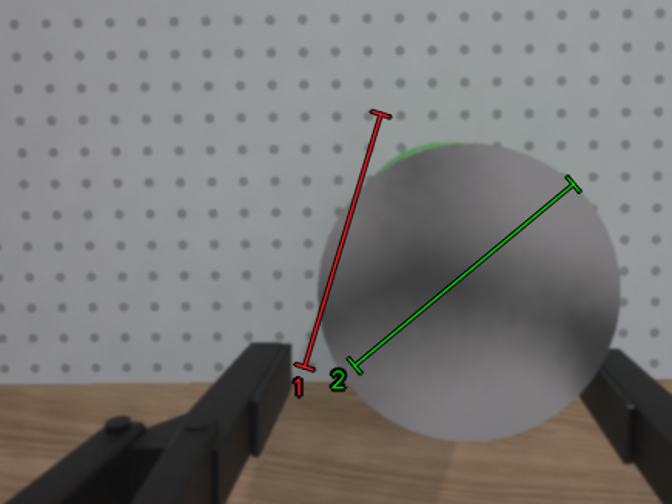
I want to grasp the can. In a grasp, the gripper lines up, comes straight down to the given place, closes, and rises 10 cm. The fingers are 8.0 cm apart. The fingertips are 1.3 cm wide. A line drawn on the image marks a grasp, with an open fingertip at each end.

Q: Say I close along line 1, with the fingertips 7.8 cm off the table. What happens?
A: It slips out as the fingers close.
